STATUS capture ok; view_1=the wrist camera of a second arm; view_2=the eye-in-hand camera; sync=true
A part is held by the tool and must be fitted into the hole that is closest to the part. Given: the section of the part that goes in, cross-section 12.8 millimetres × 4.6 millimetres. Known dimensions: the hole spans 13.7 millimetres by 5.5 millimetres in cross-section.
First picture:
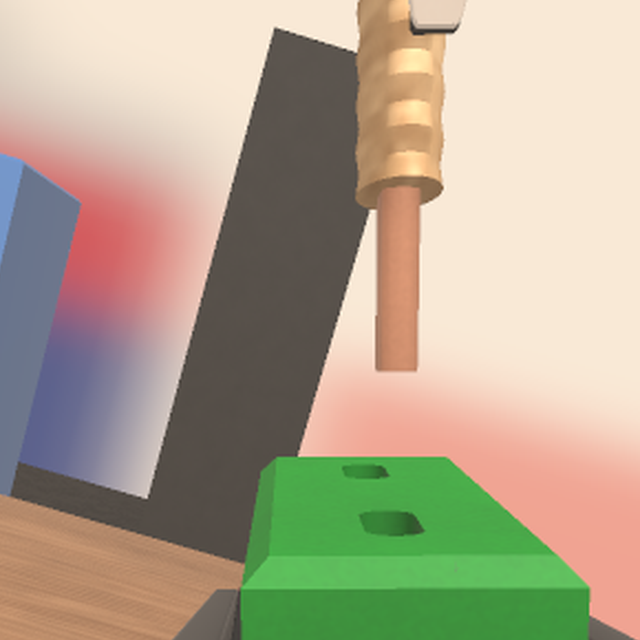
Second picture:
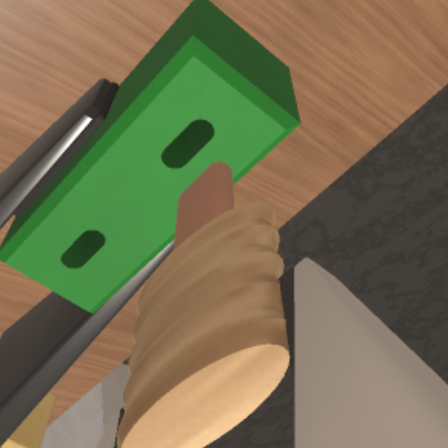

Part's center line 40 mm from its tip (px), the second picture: (200, 371)

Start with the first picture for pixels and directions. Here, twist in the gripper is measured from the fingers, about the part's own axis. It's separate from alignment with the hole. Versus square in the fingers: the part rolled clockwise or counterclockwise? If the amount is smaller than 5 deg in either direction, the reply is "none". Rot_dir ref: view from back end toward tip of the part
none
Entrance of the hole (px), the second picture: (187, 144)
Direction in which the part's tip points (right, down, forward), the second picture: [0.00, -0.47, 0.89]

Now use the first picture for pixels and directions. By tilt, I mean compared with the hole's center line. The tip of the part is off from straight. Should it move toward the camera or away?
away

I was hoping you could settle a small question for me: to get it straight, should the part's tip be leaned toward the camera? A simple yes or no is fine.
No
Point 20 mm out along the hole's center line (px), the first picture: (366, 309)
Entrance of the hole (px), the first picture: (365, 471)
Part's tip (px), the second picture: (205, 185)
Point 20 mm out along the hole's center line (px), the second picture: (179, 206)
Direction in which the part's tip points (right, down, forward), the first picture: [0.01, 0.98, 0.18]
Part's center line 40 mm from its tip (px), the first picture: (400, 31)
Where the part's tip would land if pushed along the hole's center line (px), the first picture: (394, 469)
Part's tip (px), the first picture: (395, 371)
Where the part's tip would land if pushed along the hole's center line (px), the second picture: (207, 150)

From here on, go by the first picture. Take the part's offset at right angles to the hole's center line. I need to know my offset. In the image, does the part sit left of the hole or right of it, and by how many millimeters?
Right of it, 4 mm

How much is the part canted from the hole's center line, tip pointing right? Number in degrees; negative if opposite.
0

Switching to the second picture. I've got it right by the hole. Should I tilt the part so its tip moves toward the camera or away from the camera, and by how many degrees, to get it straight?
Tip toward the camera, 2°

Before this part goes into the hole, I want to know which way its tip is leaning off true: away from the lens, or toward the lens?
Away from the lens

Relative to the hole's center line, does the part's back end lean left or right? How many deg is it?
Right, 1 deg
